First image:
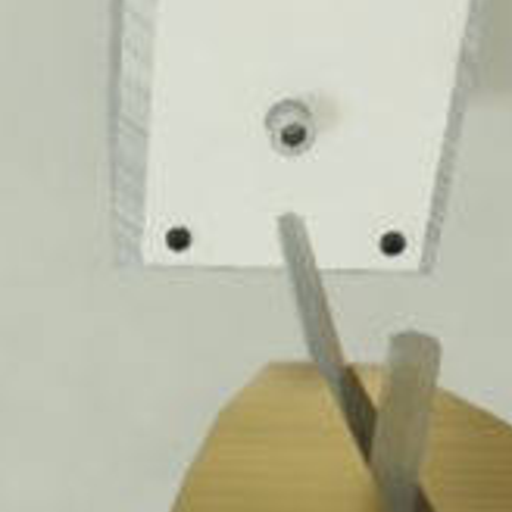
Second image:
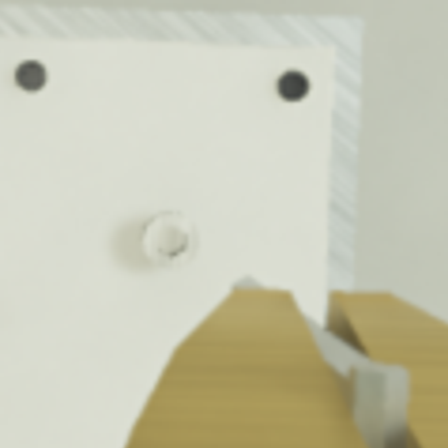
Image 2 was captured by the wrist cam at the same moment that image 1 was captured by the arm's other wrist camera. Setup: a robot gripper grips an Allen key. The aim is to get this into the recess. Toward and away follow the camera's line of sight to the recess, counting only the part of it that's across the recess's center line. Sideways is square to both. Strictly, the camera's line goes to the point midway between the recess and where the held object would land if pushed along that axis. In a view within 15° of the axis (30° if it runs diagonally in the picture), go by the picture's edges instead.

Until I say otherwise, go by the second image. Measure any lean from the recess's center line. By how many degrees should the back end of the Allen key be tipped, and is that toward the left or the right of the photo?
2°, toward the left.
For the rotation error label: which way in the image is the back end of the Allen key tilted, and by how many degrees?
Right, 2°
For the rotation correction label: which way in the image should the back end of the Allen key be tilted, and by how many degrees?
Left, 2°
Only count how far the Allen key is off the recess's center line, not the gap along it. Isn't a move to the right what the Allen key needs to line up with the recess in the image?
No
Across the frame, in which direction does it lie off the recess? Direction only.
right
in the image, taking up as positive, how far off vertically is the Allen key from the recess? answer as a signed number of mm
-3.5 mm
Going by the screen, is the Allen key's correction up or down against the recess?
The correction is up on the screen.
